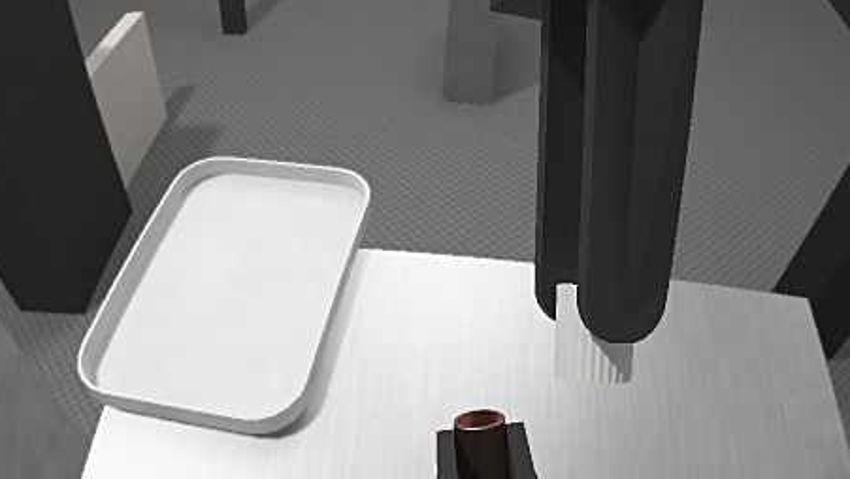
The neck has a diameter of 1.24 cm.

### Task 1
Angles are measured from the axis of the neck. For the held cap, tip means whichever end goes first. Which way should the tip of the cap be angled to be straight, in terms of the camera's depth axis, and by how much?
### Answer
Away from the camera, 12.5°
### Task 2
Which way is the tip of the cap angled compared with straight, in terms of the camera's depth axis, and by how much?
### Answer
Toward the camera, 12.5°
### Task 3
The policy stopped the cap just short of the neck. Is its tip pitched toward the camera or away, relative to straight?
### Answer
Its tip is pitched toward the camera.
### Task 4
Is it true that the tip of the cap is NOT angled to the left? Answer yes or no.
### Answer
no
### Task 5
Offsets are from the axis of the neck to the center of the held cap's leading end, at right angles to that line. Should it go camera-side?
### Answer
Yes.
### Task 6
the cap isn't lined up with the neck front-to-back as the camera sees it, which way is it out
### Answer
back, away from the camera
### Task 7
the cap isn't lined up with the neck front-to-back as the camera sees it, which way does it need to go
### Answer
forward, toward the camera
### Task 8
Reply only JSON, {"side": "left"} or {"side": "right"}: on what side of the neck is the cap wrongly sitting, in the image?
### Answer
{"side": "right"}
